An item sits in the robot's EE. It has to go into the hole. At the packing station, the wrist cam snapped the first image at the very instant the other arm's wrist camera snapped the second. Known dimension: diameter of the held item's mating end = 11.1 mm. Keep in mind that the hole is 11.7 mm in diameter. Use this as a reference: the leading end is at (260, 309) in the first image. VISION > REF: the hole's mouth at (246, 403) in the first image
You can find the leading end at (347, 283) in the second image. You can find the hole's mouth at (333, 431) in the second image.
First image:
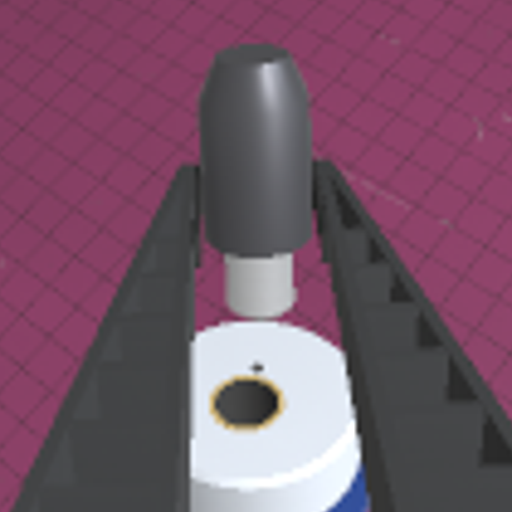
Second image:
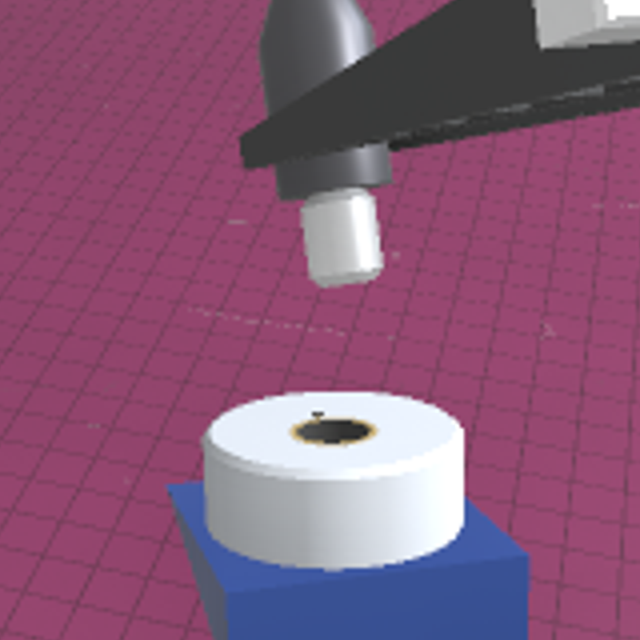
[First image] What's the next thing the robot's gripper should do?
Tilt the item's tail end 14.5° toward the viewer, pivoting on its leading end. Move the item 3.4 mm to the left and 0.6 mm toward the viewer. Then slide it straight in.

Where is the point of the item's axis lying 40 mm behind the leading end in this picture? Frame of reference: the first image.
(253, 80)

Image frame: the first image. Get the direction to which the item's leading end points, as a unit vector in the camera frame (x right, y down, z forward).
[0.03, 0.90, 0.44]

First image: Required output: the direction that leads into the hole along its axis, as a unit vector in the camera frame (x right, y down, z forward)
[0.04, 0.76, 0.65]

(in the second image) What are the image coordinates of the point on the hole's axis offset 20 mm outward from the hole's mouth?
(331, 306)

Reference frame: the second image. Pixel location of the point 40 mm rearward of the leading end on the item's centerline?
(311, 19)

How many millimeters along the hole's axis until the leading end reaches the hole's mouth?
22.9 mm

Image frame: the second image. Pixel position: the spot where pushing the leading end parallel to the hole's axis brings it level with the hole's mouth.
(349, 426)

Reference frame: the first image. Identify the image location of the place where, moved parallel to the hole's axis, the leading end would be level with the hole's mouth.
(265, 399)
